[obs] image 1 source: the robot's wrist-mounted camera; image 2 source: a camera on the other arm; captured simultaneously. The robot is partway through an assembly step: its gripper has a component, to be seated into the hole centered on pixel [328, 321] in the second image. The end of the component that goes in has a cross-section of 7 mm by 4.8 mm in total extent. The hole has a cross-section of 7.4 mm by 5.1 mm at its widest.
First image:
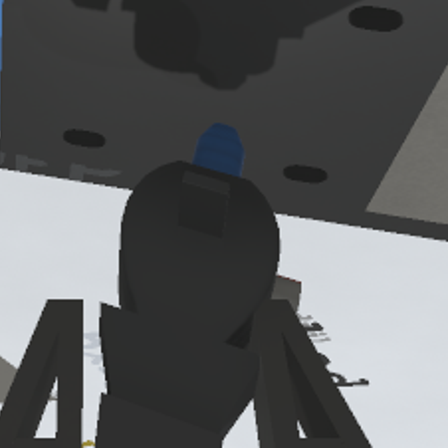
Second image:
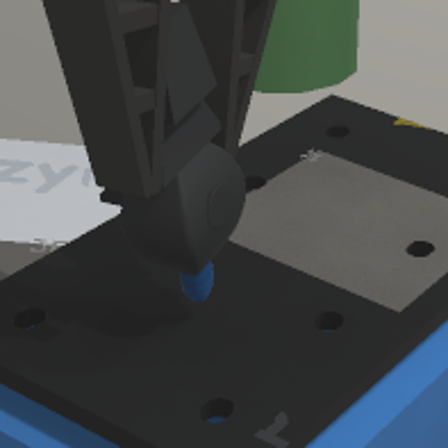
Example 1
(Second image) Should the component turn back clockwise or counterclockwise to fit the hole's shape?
clockwise
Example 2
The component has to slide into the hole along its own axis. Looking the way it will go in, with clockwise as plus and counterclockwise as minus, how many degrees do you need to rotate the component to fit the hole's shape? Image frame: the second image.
+6°
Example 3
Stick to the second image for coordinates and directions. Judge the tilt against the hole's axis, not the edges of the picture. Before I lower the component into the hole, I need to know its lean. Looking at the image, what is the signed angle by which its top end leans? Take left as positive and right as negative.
11°
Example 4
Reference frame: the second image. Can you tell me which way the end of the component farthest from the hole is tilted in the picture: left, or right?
Left
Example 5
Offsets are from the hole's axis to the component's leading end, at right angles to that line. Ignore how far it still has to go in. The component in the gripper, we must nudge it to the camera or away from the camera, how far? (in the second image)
Away from the camera, 4.5 mm.
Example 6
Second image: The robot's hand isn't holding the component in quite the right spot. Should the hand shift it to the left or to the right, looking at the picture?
It should shift it to the right.
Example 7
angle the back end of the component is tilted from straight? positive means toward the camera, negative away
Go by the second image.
+6°
